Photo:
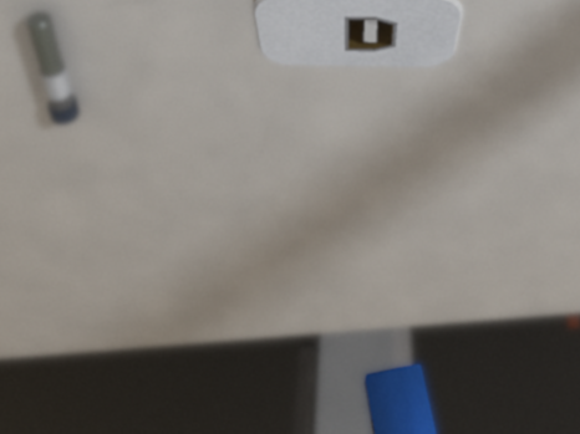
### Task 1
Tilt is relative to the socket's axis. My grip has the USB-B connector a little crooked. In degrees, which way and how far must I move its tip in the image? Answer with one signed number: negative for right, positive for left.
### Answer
-12°
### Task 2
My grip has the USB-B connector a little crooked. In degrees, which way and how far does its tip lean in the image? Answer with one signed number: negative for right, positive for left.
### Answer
12°
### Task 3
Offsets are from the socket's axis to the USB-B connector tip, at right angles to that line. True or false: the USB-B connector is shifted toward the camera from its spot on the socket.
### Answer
False
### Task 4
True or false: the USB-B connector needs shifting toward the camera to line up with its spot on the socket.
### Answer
True
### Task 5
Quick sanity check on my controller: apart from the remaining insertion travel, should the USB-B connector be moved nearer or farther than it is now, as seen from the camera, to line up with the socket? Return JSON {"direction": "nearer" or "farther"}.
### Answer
{"direction": "nearer"}
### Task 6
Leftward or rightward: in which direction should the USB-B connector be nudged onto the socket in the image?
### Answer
Leftward
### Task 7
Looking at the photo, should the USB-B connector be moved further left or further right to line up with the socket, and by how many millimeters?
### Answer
Further left, 2.4 mm
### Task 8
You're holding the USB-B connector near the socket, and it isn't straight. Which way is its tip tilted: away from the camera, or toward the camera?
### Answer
toward
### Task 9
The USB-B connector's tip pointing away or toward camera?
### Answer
toward
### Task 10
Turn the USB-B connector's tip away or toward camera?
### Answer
away
